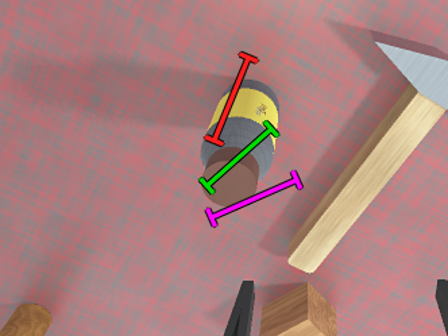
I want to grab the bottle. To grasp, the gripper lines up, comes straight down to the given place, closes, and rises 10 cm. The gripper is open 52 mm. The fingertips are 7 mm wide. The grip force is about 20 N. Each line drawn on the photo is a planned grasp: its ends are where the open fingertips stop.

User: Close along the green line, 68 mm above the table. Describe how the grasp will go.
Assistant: It's held firmly, and lifts cleanly.
